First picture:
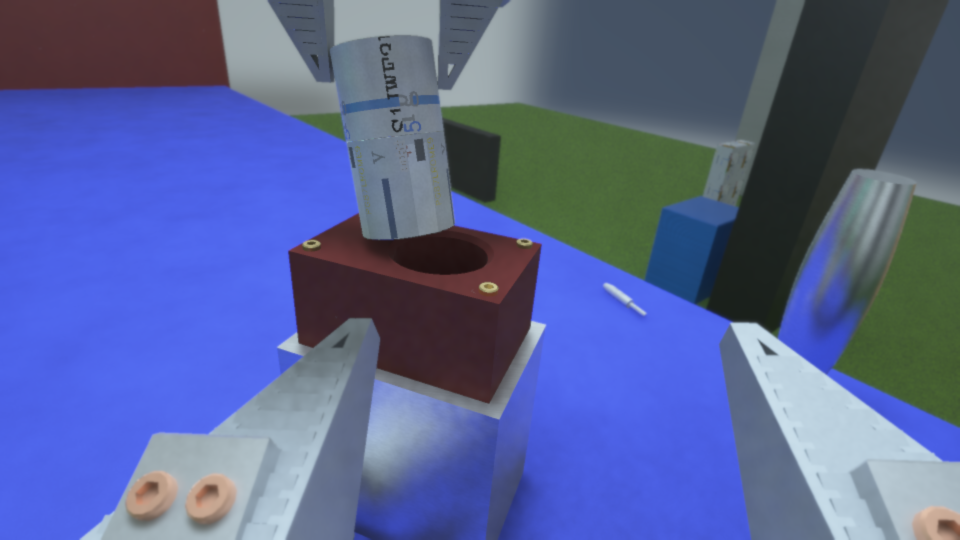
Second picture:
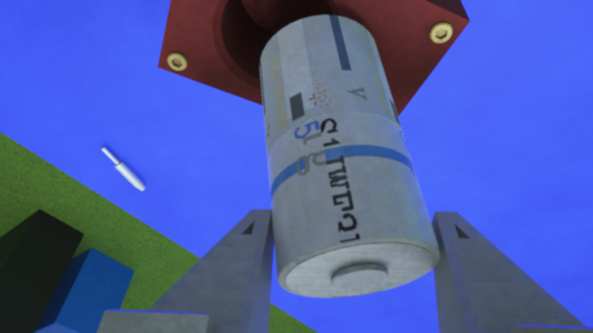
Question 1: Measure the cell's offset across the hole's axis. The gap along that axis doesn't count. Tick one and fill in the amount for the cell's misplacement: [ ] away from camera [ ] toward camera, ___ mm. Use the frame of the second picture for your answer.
Away from camera, 3.0 mm

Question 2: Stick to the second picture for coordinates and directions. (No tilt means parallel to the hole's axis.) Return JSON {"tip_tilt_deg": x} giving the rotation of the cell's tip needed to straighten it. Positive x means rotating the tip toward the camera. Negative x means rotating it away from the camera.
{"tip_tilt_deg": -10}

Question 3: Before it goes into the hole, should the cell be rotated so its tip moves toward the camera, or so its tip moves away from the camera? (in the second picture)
It should be rotated so its tip moves away from the camera.

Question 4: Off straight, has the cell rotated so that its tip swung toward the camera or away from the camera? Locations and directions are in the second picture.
Toward the camera

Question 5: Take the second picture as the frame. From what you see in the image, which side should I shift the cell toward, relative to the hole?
The left

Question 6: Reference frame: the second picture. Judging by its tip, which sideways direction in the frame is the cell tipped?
Left
